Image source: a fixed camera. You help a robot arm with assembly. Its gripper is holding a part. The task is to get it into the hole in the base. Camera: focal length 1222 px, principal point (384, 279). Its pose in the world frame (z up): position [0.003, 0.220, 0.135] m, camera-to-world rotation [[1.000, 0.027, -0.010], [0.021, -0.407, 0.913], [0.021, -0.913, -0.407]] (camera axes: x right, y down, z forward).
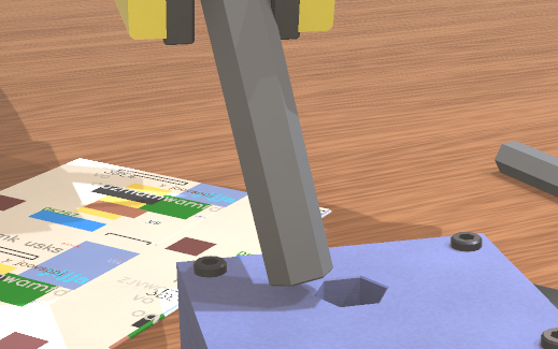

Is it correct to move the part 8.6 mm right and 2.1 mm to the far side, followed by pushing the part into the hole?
Not yet. Tilt the part's top 12.8 degrees right and 11.7 degrees to the near side, pivoting on its bottom. Then make that move, and push it straight in.

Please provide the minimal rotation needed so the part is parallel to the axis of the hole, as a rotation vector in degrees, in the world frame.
[11, 14, 0]

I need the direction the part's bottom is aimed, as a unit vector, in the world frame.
[0.23, -0.18, -0.95]

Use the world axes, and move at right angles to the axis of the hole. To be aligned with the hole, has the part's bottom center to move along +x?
yes
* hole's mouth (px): (350, 290)
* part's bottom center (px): (302, 277)
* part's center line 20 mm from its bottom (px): (275, 167)
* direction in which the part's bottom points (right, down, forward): [0.21, 0.95, 0.22]
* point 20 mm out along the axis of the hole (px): (351, 185)
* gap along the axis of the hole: 3.4 mm
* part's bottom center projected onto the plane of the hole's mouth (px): (302, 295)
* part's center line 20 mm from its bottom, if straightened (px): (301, 170)
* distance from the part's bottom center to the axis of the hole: 8.9 mm
